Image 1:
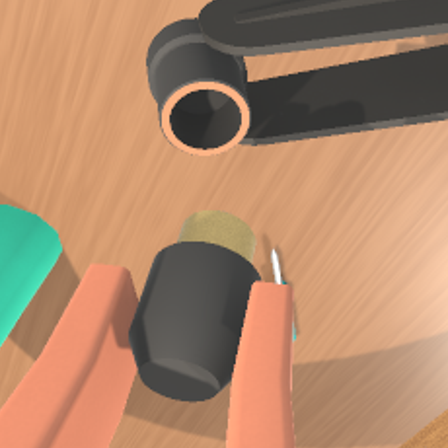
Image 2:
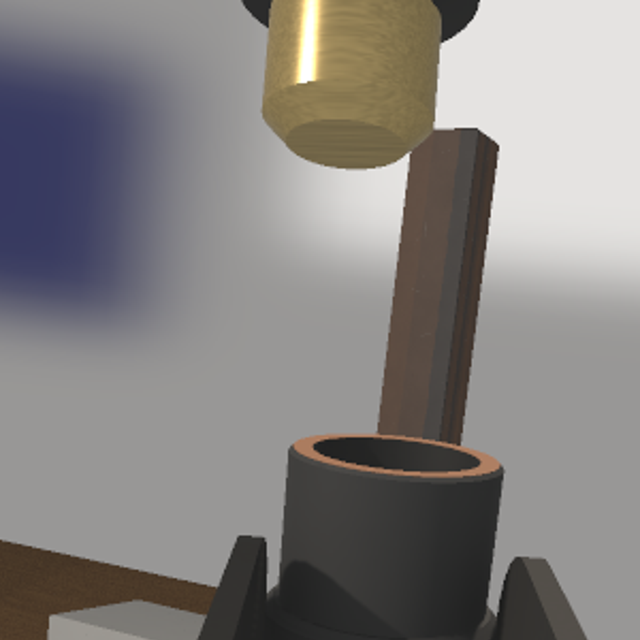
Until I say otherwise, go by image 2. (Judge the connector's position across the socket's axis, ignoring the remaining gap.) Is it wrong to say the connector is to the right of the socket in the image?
Yes

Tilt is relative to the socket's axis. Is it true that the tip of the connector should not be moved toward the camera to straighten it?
Yes

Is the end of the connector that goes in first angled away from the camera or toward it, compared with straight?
toward
